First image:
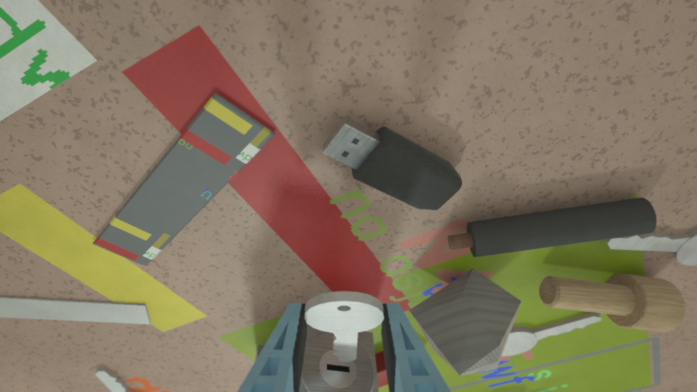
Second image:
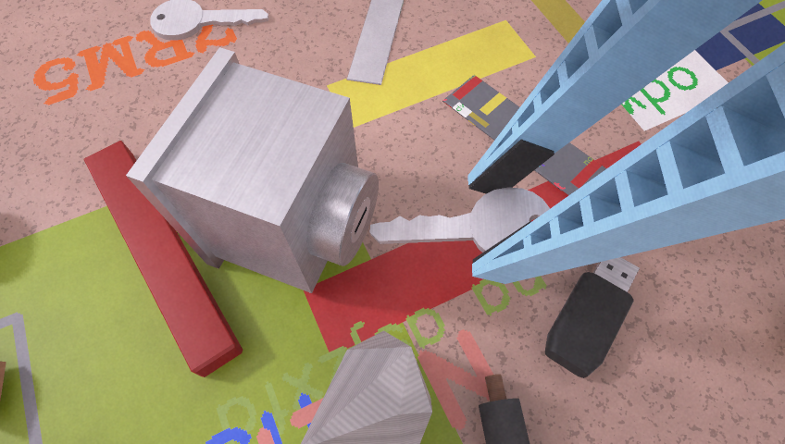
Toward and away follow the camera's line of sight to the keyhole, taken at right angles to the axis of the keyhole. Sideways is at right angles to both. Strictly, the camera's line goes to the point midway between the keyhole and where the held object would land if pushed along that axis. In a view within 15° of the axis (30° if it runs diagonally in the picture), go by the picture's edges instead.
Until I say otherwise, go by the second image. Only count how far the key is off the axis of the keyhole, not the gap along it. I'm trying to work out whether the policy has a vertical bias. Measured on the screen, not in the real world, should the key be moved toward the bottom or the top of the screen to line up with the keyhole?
Top
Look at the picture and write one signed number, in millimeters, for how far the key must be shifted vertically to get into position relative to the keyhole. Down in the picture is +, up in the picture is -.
-1.8 mm
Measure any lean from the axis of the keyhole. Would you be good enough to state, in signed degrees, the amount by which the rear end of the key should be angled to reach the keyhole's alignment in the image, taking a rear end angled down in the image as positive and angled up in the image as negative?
+21°
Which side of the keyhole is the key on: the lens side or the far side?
the far side
